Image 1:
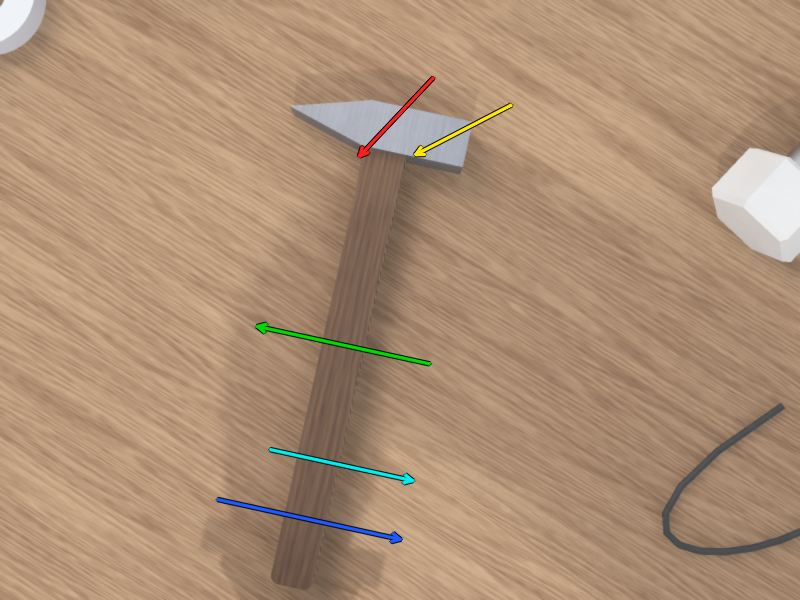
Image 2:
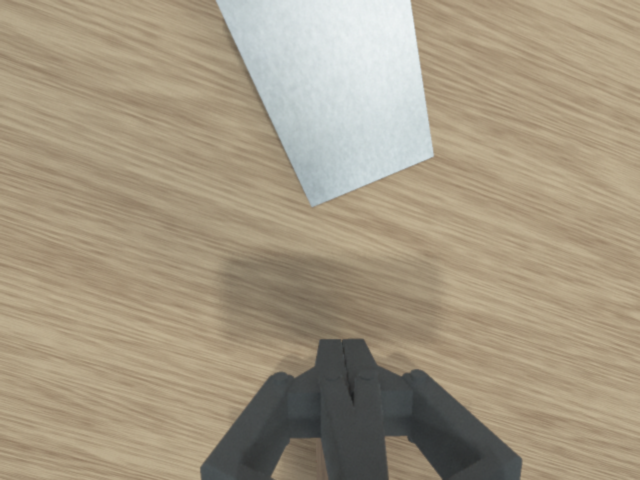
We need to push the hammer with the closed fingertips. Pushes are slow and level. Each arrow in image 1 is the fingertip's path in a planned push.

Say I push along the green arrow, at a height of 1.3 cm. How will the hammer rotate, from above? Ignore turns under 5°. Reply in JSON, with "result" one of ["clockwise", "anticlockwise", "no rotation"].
{"result": "clockwise"}
